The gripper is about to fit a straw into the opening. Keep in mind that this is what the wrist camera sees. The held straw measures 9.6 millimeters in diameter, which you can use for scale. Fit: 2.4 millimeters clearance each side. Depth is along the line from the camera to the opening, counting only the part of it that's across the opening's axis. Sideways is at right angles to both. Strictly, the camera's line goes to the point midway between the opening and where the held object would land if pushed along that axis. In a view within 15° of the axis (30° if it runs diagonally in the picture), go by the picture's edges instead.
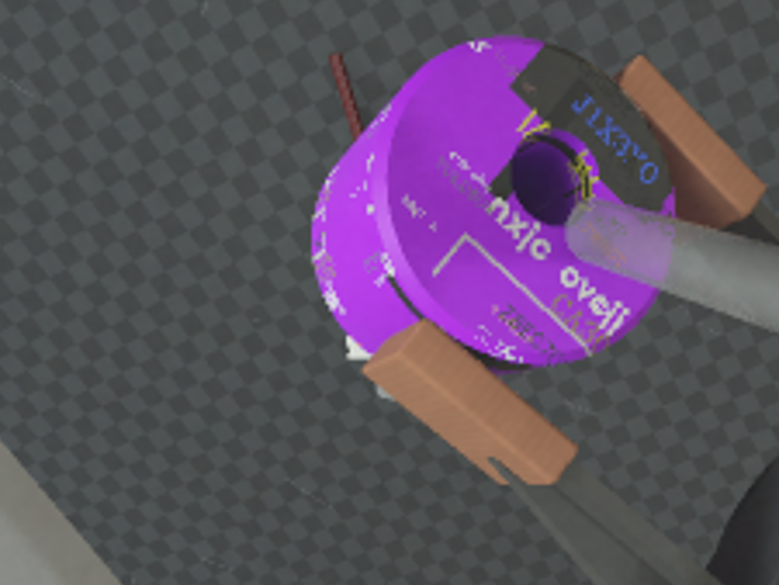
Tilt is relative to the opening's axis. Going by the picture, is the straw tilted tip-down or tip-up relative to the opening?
tip-up
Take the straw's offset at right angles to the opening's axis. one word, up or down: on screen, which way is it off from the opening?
down
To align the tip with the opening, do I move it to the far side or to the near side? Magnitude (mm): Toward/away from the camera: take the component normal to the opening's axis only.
1 mm to the near side
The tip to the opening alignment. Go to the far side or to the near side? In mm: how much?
1 mm to the near side
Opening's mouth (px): x=556, y=178
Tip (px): x=593, y=230
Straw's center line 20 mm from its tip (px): x=672, y=255
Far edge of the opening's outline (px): x=594, y=159
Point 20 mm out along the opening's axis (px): x=617, y=141
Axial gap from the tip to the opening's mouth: 2 mm
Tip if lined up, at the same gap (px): x=561, y=175
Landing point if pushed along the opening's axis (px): x=588, y=232
